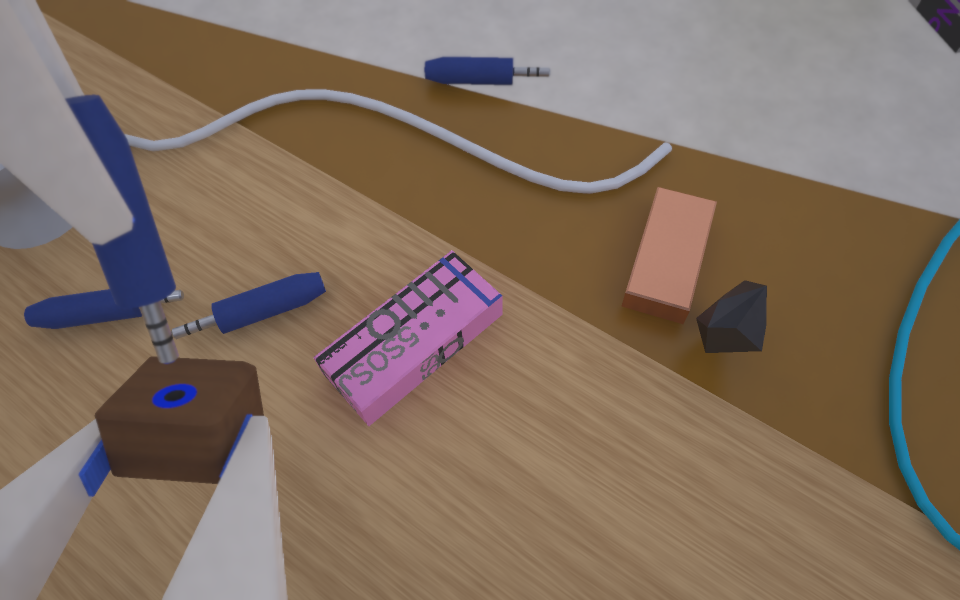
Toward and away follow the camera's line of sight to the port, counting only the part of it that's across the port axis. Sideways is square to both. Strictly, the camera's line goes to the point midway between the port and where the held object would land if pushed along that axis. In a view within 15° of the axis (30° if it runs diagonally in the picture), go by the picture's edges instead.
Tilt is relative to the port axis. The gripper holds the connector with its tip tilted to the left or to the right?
The tip is tilted to the right.
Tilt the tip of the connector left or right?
Left
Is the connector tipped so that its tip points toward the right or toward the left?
Its tip points toward the right.
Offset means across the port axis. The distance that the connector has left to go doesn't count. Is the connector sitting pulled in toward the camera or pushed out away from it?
Pulled in toward the camera, 3.6 mm.
